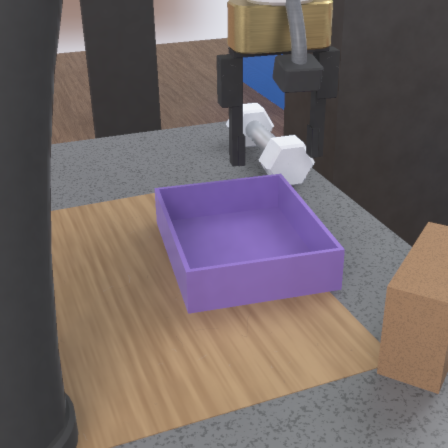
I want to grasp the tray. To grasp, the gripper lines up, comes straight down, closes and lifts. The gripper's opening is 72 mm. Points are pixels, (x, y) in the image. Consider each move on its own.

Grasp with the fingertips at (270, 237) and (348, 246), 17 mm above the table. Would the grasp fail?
No

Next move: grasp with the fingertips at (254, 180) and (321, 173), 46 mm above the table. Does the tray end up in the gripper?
No

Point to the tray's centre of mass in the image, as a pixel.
(240, 241)

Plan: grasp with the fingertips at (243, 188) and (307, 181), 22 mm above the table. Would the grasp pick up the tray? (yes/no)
no

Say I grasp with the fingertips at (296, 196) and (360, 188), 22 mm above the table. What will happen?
A finger hits the tray on the way in.

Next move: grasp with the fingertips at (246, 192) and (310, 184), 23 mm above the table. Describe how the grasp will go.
A finger hits the tray on the way in.
